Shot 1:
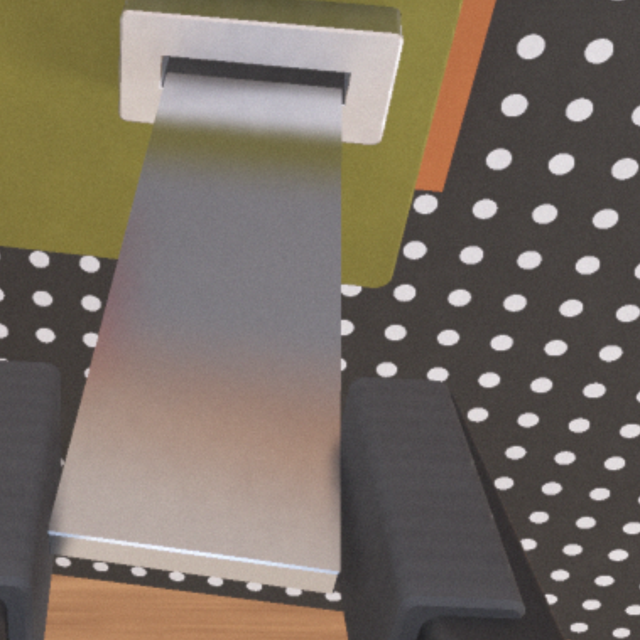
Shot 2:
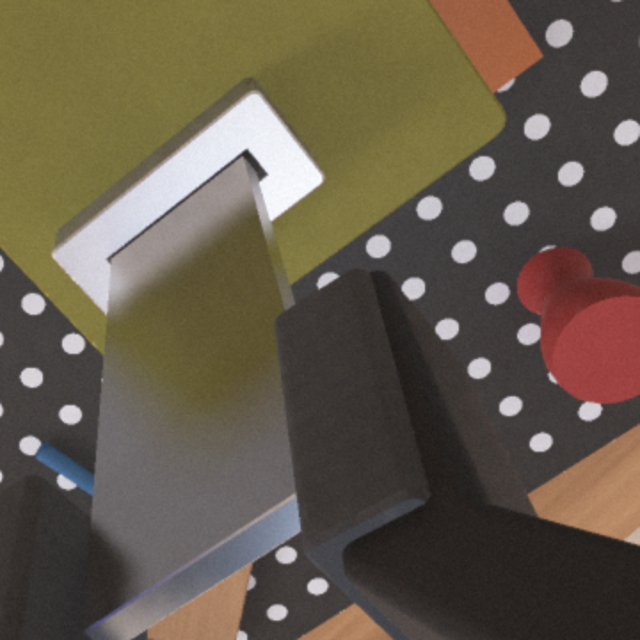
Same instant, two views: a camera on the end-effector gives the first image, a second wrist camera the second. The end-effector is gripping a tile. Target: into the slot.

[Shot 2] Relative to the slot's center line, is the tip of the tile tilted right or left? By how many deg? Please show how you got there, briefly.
Tip at (182, 216)
50 mm back along its center line: (195, 364)
If it were straight, that would be at (195, 364)
The difference has a component of 0.0 px right
At about 8.81 px/mm, that's 0.0 / 8.81 = 0.0 mm
Its back end leans asin(0.0 / 50) = 0° that way
Answer: 0°
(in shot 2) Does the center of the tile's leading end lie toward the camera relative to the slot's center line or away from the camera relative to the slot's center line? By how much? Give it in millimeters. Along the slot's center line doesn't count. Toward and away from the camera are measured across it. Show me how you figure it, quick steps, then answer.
Shot 2: tip at (182, 216), slot at (185, 217)
Shot 1: tip at (252, 89), slot at (253, 80)
Let g be the gap along the axis, d the offset away from shot 2's camera, and s the offset to the right in shot 2
s ≈ -0.5 mm
In shot 2 it looks -0.3 mm out along the axis: 0.34 g + 0.94 d = -0.3
In shot 1 it looks 1.3 mm out along the axis: 0.47 g - 0.74 d - 0.48 s = 1.3
Solving: g = 1.1 mm, d = -0.7 mm
Answer: toward, 0.7 mm
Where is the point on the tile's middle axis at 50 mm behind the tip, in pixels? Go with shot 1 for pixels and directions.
(224, 300)
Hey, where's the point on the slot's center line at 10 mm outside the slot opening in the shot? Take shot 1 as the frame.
(249, 114)
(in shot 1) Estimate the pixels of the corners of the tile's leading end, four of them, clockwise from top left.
(167, 71), (341, 87), (338, 108), (166, 91)
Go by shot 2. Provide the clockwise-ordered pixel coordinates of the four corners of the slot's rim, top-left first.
(107, 259), (247, 149), (267, 174), (128, 282)
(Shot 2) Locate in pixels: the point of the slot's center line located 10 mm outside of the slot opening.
(187, 240)
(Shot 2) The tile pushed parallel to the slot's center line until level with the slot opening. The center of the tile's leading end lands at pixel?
(181, 213)
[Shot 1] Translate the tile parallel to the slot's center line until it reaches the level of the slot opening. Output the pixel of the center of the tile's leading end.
(253, 86)
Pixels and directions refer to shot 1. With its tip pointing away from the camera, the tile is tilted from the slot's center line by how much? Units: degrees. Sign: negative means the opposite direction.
0
